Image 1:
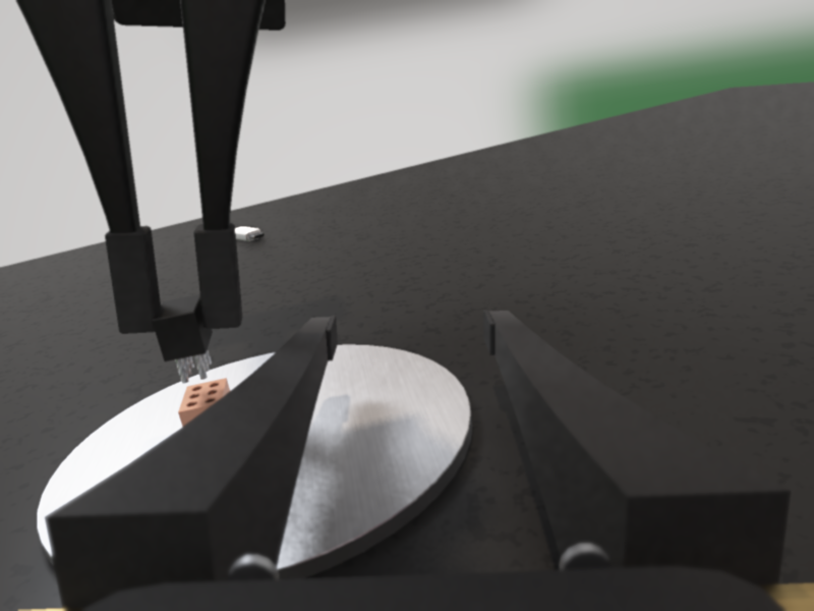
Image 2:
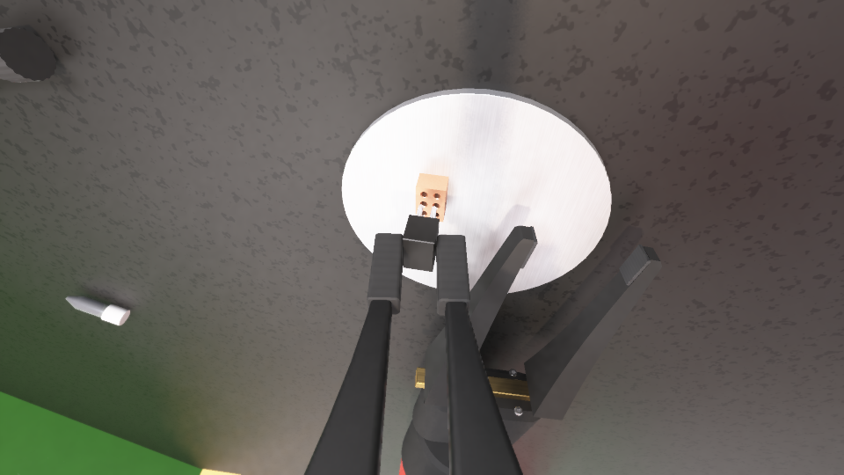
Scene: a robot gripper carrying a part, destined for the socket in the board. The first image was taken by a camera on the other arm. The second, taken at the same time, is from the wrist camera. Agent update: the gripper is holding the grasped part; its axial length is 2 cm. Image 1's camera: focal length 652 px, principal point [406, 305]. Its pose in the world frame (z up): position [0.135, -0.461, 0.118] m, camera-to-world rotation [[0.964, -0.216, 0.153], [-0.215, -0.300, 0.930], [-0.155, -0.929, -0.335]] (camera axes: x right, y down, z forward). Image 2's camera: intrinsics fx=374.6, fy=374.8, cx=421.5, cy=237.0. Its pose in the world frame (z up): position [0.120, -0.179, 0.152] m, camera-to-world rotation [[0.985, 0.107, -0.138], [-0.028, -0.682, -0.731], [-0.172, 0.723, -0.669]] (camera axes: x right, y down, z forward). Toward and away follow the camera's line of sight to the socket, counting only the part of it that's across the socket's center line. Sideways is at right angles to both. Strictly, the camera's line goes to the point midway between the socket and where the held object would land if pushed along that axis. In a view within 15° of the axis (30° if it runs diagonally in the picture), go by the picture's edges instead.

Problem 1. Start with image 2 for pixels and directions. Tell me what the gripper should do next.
It's lined up and straight, so slide it straight in.

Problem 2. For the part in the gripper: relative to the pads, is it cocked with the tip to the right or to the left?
right
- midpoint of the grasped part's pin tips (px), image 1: [197, 372]
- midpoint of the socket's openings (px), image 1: [203, 394]
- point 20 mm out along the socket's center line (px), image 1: [184, 330]
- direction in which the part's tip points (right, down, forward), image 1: [0.15, 0.93, 0.34]
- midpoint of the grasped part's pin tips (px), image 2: [427, 216]
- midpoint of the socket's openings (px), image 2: [429, 205]
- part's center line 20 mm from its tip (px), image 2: [418, 255]
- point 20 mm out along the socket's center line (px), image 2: [421, 241]
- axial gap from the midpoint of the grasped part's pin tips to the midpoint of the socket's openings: 0.0069 m
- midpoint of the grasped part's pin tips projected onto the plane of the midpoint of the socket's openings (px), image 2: [430, 205]
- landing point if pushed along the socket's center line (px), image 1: [203, 393]
